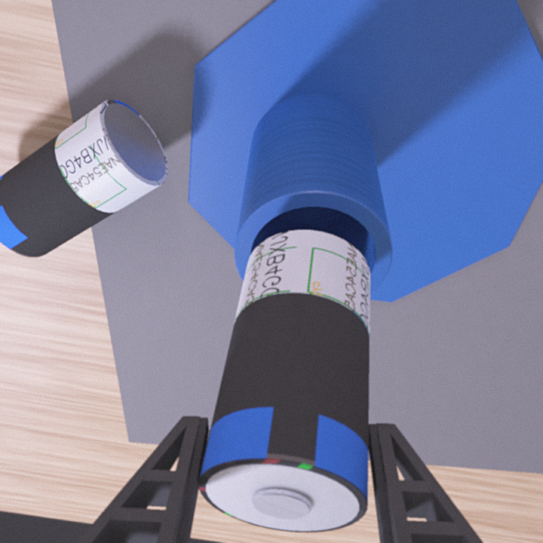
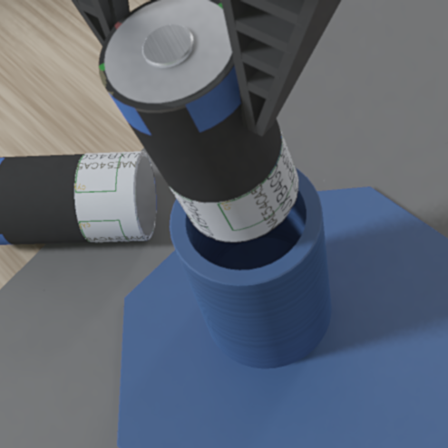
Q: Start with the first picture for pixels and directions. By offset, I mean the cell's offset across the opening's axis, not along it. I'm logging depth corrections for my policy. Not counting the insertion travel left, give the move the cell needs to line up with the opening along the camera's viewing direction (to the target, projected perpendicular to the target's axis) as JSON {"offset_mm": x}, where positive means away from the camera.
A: {"offset_mm": 2.2}
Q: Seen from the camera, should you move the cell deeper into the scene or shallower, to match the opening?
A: Deeper
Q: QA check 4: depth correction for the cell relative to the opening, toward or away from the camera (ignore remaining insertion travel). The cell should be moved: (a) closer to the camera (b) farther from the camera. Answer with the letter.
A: b
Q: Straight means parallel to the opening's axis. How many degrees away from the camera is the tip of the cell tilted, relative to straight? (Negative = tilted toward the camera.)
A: -6°
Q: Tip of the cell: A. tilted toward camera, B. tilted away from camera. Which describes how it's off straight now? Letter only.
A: A
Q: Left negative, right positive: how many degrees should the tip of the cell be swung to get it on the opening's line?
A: -5°
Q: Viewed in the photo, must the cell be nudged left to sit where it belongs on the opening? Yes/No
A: No
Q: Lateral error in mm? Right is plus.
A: -1.4 mm
